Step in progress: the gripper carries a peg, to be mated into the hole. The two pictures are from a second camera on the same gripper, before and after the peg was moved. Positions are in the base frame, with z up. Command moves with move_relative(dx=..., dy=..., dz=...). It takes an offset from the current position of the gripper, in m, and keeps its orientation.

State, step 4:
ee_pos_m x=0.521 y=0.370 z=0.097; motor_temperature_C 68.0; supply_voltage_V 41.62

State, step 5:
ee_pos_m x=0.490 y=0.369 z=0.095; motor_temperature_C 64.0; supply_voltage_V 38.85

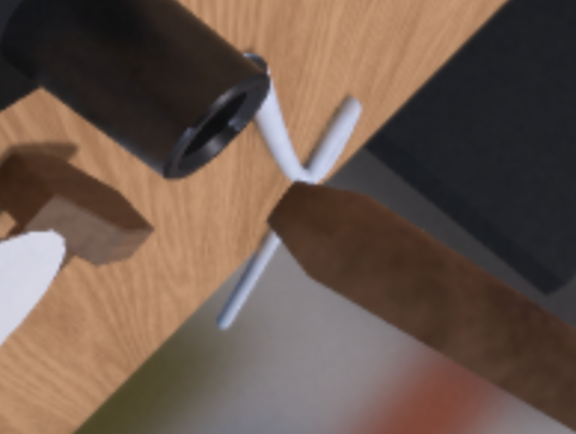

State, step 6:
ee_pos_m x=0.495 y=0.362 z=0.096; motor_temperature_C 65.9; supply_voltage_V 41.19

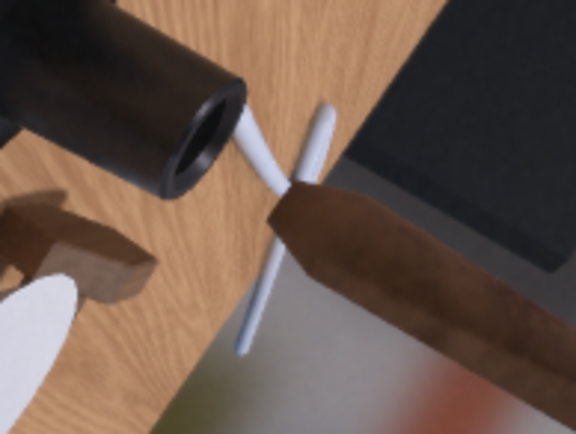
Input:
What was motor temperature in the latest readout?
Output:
65.9 C
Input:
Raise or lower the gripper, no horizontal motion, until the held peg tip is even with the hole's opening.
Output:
move_relative(dx=0.000, dy=0.000, dz=-0.011)
